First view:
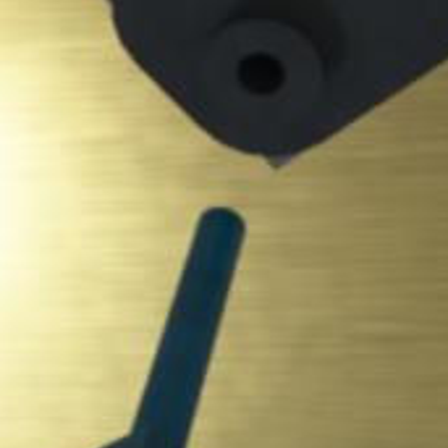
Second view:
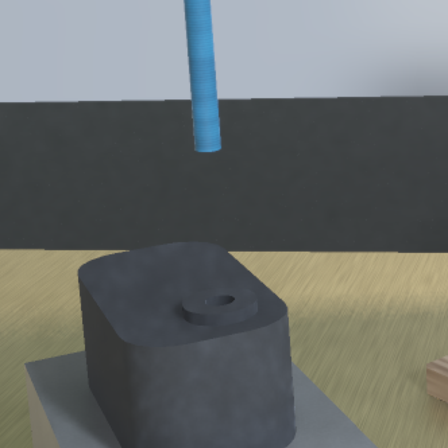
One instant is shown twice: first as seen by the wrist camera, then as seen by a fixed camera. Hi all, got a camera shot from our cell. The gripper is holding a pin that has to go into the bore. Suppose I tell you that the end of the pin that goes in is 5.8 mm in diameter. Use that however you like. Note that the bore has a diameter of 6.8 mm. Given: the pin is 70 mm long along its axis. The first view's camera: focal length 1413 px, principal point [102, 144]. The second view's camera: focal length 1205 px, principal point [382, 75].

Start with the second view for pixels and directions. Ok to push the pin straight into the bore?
Yes. It's lined up and straight, so push it straight in.
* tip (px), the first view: [221, 226]
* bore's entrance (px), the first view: [261, 74]
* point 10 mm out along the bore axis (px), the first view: [251, 112]
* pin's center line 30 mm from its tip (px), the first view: [168, 405]
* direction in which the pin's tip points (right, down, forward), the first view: [0.25, -0.55, 0.80]
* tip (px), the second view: [208, 148]
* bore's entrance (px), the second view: [219, 300]
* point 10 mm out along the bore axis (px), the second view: [216, 258]
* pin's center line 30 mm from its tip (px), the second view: [198, 15]
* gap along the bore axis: 36 mm
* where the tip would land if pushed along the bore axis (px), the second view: [219, 300]
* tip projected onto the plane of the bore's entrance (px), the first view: [261, 74]
